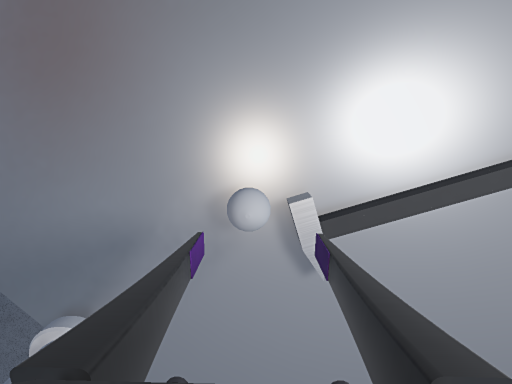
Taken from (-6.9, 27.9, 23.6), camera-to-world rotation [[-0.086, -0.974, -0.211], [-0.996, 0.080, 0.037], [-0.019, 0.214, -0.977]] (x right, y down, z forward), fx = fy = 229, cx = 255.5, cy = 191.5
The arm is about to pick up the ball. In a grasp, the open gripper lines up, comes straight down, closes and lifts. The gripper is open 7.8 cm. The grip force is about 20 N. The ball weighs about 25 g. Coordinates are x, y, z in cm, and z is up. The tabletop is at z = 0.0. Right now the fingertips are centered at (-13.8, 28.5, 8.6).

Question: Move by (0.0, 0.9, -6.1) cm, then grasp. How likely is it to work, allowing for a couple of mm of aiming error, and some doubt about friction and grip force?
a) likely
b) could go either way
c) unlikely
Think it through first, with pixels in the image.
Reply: Open fingertips: (209, 216) and (290, 217)
Their height above the table: 2.6 cm
Way in: clear.
The fingers overlap it by 1.7 cm from their tips.
Width at the pads: 4.0 cm
Once gripped, the pads press on it about 10° from head-on.
Weight: about 25 g
Center of mass: (248, 209), 0.6 cm horizontally from the middle of where it's gripped
The pads can hold that.
Answer: a

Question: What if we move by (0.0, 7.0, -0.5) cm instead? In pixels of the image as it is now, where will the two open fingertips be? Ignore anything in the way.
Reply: (113, 246) and (218, 248)

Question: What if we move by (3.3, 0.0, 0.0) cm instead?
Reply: (197, 197) and (313, 198)
